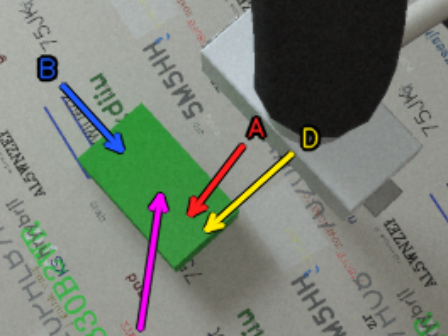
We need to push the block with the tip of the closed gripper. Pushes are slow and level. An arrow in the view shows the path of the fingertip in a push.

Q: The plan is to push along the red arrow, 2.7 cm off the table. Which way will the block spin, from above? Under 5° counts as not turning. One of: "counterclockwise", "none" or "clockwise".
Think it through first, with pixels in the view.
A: The push goes from (242, 146) to (190, 213).
In the view, it goes mostly down.
The center of mass is at (159, 188).
The push's line passes right of the center of mass.
Pushing down, right of the center of mass, turns it clockwise.
Answer: clockwise
